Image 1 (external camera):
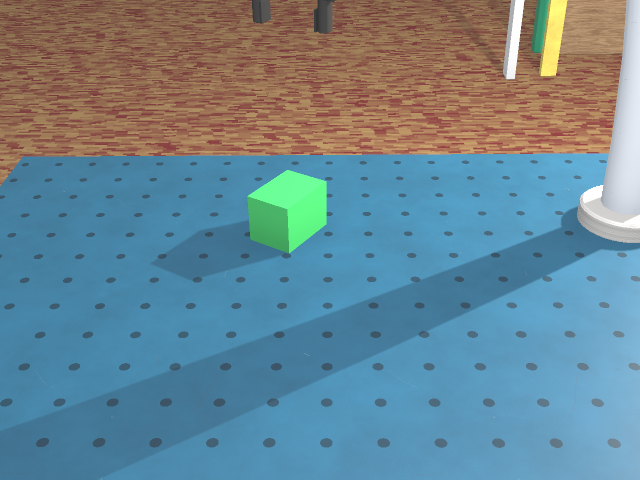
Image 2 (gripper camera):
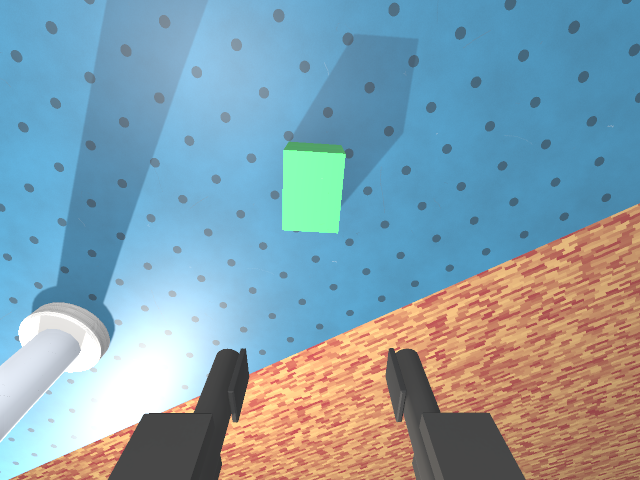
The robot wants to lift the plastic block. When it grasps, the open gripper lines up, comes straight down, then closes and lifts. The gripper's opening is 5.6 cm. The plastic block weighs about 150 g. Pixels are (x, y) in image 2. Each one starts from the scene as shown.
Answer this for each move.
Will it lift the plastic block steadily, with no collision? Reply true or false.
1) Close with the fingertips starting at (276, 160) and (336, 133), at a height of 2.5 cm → false
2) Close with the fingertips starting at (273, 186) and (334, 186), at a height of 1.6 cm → false
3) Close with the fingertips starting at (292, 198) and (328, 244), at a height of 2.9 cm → false
